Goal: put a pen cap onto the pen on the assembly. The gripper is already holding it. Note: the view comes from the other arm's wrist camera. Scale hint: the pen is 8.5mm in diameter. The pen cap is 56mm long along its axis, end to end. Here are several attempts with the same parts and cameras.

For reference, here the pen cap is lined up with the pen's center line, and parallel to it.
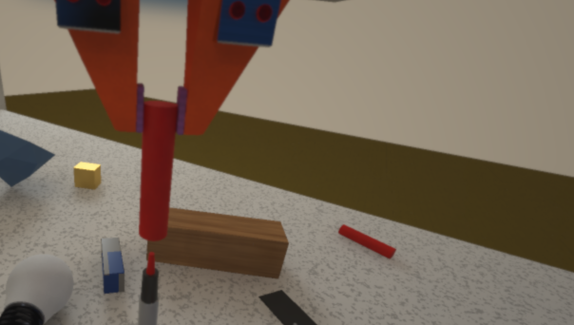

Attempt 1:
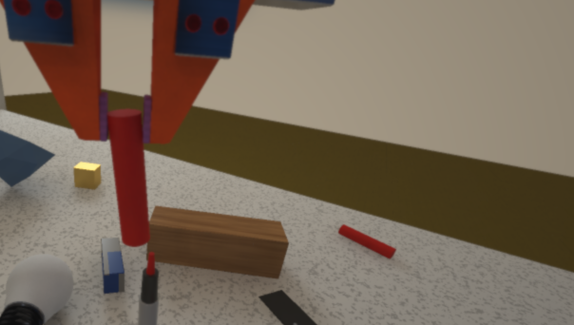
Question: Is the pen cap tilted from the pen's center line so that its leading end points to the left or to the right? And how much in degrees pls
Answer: right, 6°
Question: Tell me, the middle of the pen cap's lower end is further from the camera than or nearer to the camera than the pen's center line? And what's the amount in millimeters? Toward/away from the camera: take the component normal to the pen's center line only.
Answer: further, 1 mm
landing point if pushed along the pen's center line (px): (135, 252)
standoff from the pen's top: 7 mm

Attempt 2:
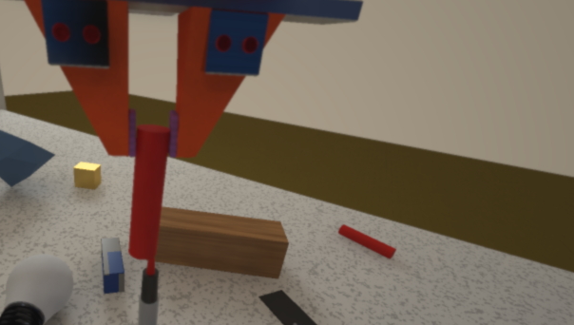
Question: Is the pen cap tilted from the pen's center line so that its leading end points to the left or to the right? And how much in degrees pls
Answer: left, 2°
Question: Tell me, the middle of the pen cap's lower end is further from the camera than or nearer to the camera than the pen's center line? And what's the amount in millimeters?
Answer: nearer, 2 mm
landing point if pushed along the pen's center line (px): (142, 255)
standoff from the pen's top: 2 mm

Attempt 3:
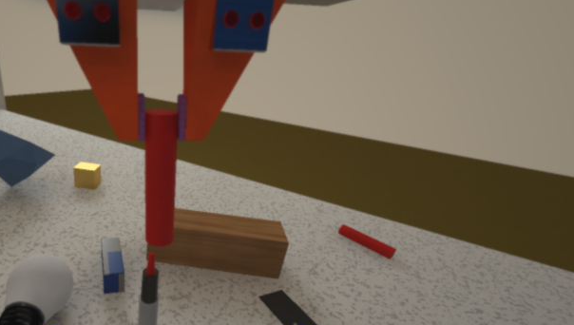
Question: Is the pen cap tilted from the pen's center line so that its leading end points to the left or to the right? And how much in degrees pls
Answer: right, 3°
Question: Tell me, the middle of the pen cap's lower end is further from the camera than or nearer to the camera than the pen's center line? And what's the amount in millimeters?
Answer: 0 mm
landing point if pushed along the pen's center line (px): (158, 253)
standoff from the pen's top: 8 mm

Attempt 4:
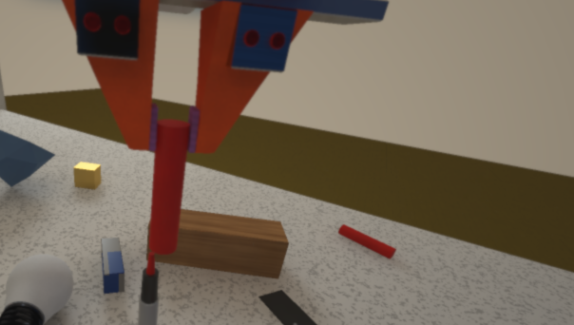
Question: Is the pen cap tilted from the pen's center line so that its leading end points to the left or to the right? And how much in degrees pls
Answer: 0°
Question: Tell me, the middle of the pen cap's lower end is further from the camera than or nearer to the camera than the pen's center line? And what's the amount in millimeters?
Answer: 0 mm
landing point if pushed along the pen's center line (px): (162, 254)
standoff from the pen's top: 4 mm

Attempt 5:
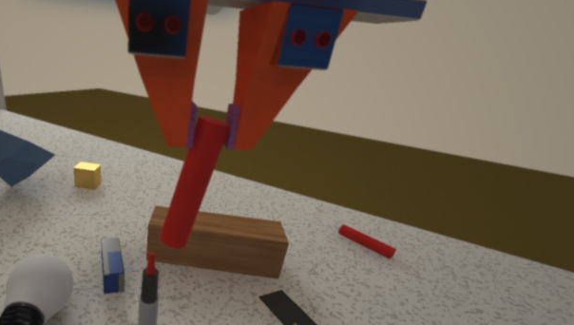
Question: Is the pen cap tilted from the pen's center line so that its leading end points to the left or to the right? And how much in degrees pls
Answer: left, 12°
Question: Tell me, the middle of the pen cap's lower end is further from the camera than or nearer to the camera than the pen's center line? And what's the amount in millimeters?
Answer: further, 1 mm
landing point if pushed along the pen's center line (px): (171, 253)
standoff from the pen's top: 7 mm

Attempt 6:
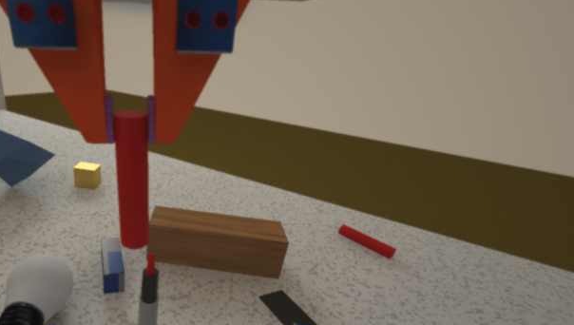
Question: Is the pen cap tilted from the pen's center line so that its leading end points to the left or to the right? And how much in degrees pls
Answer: right, 3°
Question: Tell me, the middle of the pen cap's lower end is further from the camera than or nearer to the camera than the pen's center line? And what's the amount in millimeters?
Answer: 0 mm
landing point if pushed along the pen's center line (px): (134, 253)
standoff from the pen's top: 7 mm

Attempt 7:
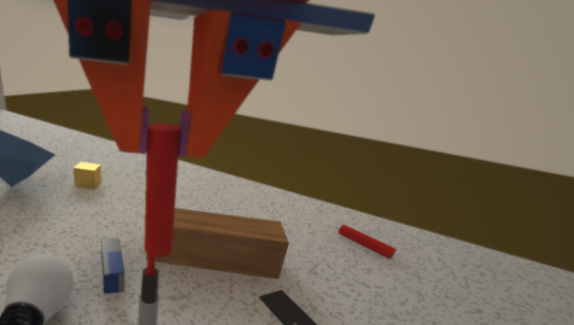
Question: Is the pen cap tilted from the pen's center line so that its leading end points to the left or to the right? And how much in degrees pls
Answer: right, 1°
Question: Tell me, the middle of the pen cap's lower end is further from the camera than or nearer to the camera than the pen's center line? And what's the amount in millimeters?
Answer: 0 mm
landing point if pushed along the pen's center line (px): (158, 253)
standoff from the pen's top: 2 mm
